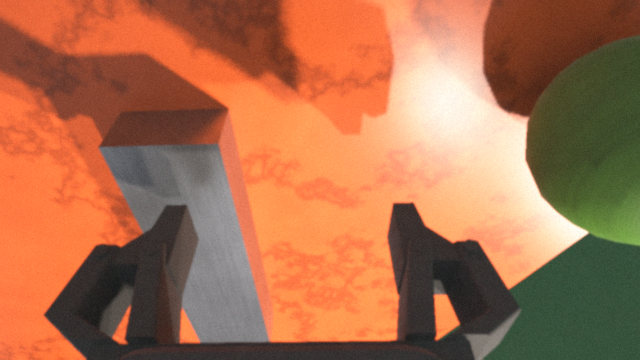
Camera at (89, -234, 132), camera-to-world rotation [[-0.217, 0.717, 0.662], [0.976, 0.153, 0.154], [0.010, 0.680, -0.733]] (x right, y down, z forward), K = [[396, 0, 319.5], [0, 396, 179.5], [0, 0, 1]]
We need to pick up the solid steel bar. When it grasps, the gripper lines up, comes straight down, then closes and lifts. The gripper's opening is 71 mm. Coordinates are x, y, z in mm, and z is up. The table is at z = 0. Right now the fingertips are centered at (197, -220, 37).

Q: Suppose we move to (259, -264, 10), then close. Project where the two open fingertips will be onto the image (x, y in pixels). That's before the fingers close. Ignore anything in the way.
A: (113, 249) and (256, 248)

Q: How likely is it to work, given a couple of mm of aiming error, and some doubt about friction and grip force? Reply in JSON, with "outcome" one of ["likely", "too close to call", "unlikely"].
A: {"outcome": "too close to call"}

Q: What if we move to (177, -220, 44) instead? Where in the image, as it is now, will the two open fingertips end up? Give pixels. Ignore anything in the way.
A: (188, 198) and (413, 196)

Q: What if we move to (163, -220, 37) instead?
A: (193, 150) and (427, 148)

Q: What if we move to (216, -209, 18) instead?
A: (228, 221) and (392, 219)

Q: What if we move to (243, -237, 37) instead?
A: (152, 286) and (316, 284)

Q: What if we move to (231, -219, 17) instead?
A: (204, 238) and (360, 236)

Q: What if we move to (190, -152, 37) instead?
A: (378, 234) and (567, 232)

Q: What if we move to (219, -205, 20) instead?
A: (236, 230) and (399, 228)
